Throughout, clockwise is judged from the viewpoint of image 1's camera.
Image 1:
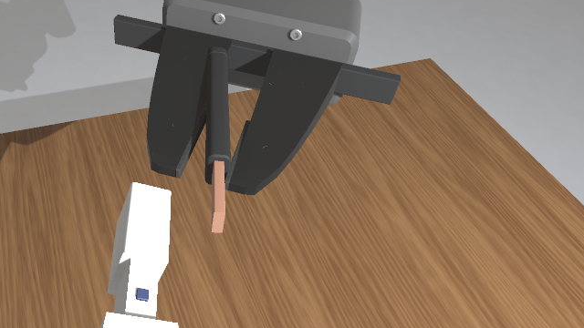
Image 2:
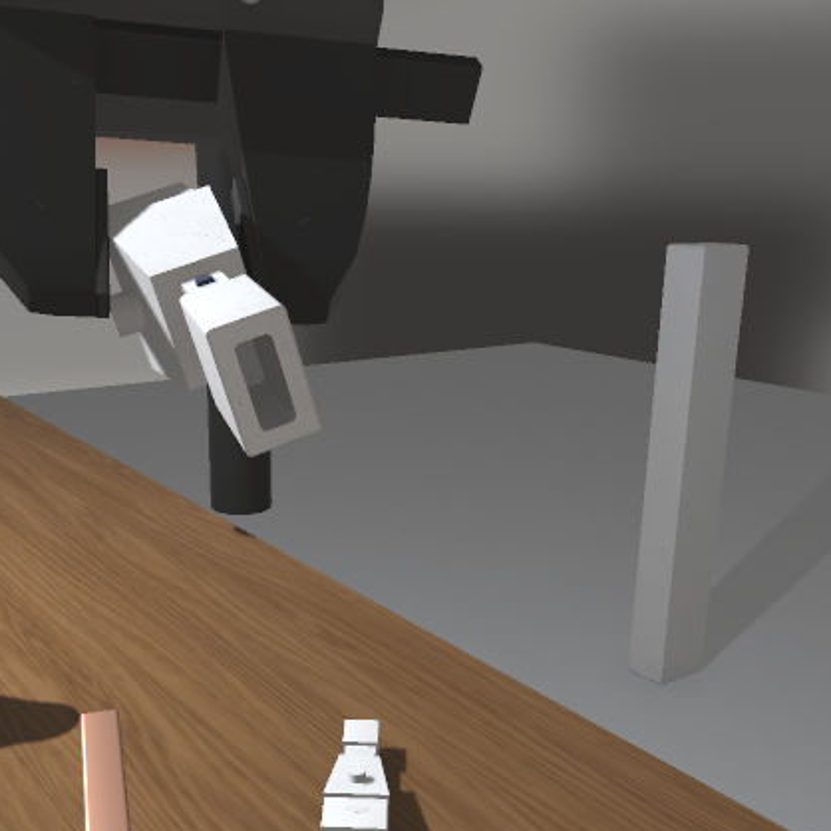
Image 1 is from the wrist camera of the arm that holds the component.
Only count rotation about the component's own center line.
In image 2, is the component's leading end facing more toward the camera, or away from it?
Toward

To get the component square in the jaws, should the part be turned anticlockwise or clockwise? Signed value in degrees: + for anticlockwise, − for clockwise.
21
